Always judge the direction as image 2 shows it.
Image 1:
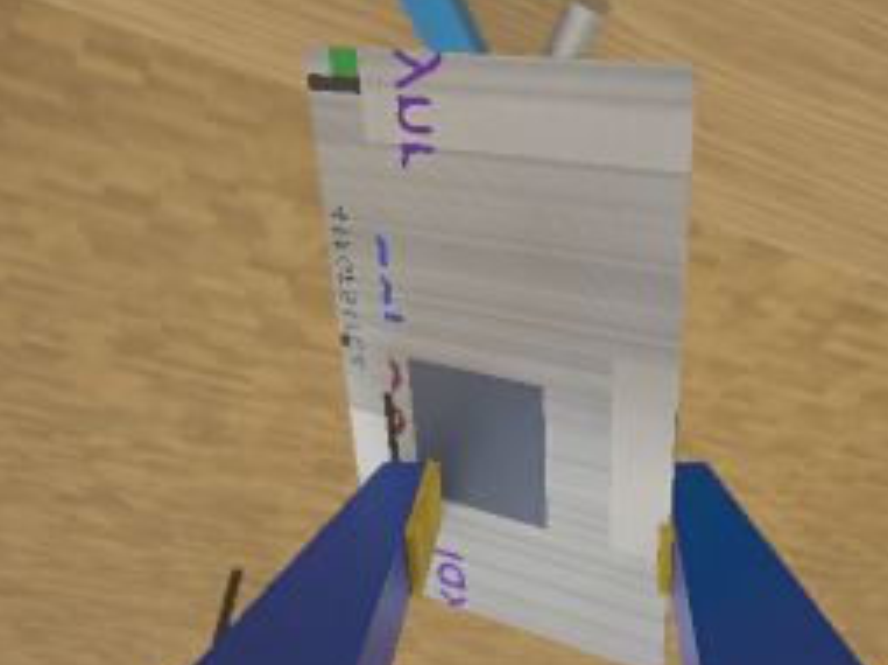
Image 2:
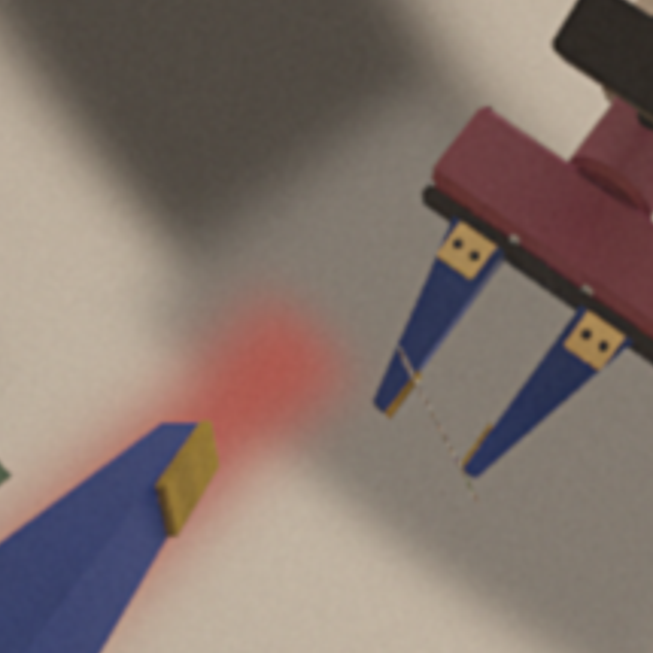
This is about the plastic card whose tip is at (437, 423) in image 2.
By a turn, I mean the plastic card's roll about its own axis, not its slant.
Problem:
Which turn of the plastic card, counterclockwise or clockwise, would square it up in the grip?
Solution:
counterclockwise
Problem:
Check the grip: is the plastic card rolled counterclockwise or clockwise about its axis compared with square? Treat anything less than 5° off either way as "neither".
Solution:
clockwise
